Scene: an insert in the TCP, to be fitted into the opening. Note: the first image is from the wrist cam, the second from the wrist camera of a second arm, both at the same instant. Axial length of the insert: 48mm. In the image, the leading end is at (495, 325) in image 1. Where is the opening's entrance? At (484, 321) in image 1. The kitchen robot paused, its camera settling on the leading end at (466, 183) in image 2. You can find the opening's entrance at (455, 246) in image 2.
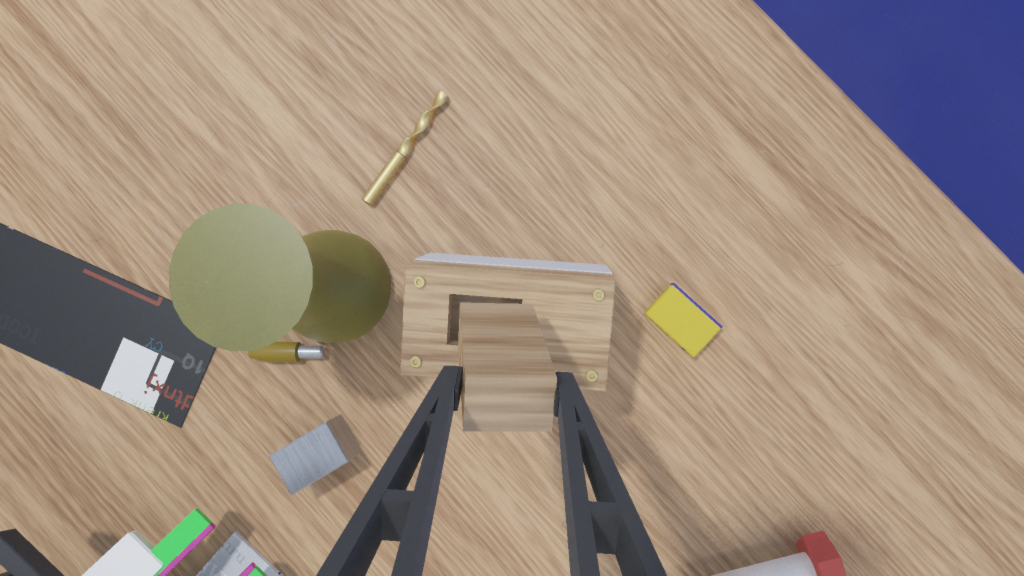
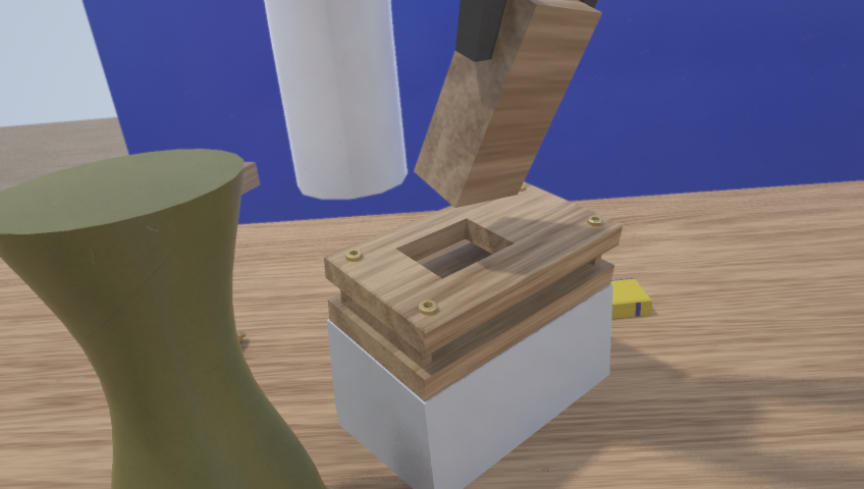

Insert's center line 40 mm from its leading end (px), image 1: (506, 389)
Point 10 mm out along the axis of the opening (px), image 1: (481, 327)
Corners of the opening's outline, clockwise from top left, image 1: (449, 293), (522, 299), (518, 350), (446, 344)
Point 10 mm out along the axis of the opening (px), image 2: (456, 212)
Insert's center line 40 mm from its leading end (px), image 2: (529, 30)
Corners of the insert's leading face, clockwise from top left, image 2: (413, 171), (477, 162), (517, 194), (455, 208)
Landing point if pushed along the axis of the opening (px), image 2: (464, 236)
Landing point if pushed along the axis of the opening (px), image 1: (499, 317)

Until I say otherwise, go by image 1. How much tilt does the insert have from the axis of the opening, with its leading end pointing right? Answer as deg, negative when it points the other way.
-9

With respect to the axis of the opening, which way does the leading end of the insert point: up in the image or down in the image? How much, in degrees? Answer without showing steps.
Up, 15°

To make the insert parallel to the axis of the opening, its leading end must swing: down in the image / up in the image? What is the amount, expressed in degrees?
Down, 15°

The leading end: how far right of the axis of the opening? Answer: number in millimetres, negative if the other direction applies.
5.2

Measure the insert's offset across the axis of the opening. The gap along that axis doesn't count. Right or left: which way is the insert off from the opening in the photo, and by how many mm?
Right, 5.2 mm

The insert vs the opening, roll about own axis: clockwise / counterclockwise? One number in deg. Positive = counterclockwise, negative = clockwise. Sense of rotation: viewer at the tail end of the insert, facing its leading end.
0

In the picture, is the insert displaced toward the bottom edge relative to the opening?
No
